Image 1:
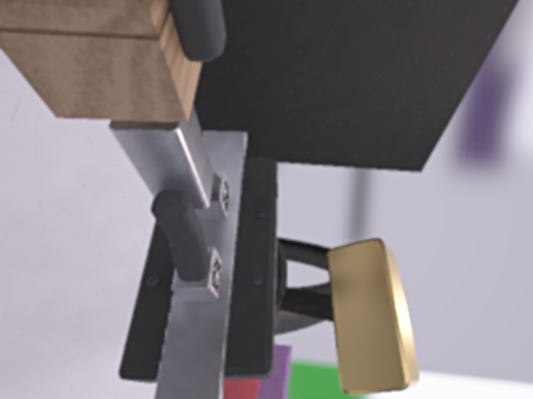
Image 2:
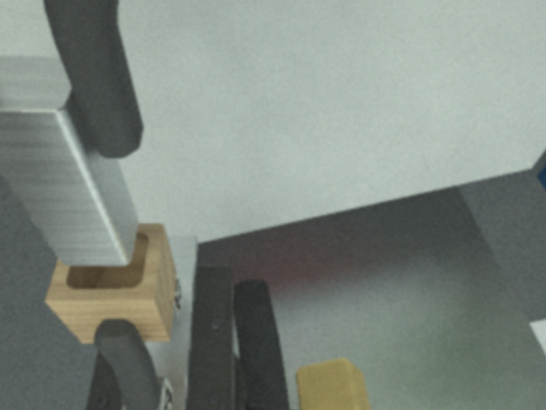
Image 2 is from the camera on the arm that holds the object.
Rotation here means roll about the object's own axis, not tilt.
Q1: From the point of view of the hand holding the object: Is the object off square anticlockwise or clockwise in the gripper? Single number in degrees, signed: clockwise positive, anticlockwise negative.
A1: 0
